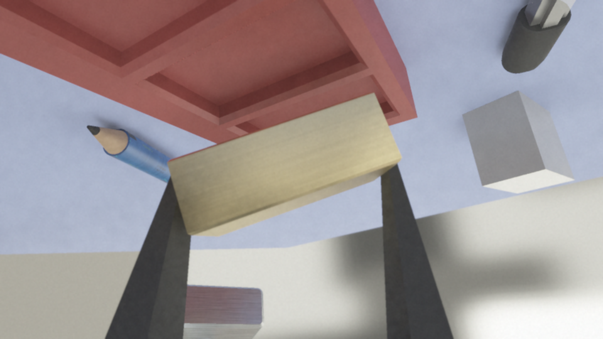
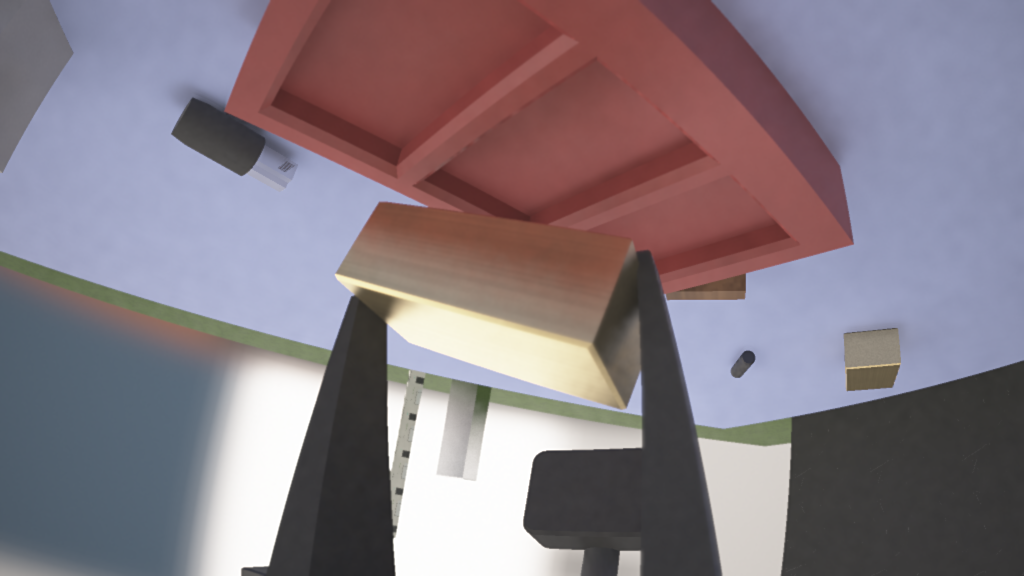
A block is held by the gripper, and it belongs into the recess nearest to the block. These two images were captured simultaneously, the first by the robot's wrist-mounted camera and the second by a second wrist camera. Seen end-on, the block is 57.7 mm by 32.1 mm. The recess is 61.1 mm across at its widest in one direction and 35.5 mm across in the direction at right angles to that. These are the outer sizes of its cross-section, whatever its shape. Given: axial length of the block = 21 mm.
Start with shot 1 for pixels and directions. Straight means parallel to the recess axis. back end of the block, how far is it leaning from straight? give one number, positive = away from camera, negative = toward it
+6°
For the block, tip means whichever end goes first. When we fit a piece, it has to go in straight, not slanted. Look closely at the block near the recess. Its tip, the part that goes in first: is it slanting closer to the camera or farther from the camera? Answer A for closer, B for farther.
A
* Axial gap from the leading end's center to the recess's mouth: 23 mm
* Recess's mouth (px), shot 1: (254, 76)
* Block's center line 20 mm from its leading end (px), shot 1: (297, 201)
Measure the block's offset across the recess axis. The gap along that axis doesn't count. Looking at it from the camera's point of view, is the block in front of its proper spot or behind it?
behind
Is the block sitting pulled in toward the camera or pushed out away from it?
Pushed out away from the camera, 1 mm.
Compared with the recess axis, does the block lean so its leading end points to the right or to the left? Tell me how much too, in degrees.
Left, 14 degrees
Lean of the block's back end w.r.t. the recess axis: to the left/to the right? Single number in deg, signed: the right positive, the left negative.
14
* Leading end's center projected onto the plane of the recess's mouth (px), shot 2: (530, 171)
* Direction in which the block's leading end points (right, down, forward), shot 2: [0.40, -0.84, 0.36]
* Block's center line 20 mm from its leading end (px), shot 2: (476, 342)
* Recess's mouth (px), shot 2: (553, 173)
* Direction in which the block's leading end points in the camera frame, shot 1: [-0.34, -0.92, 0.19]
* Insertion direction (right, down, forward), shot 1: [-0.10, -0.94, 0.31]
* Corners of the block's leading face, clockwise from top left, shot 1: (169, 159), (370, 92), (351, 127), (201, 179)
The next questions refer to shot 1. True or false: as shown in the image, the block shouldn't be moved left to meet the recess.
False
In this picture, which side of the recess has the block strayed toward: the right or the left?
It has strayed toward the right.
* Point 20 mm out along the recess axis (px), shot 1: (258, 132)
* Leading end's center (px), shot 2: (516, 259)
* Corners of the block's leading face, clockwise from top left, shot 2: (384, 201), (630, 238), (653, 321), (445, 273)
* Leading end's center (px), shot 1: (275, 141)
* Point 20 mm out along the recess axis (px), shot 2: (543, 249)
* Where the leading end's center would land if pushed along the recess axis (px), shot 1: (270, 77)
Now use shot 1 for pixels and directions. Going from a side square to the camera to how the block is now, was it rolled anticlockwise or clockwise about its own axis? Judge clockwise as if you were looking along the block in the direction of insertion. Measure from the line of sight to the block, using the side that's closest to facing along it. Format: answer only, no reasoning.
Clockwise
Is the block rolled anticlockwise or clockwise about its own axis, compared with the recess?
Clockwise
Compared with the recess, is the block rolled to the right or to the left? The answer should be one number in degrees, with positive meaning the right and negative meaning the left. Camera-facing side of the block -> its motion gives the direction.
28
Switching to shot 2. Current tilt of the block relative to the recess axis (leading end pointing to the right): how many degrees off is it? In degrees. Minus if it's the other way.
15
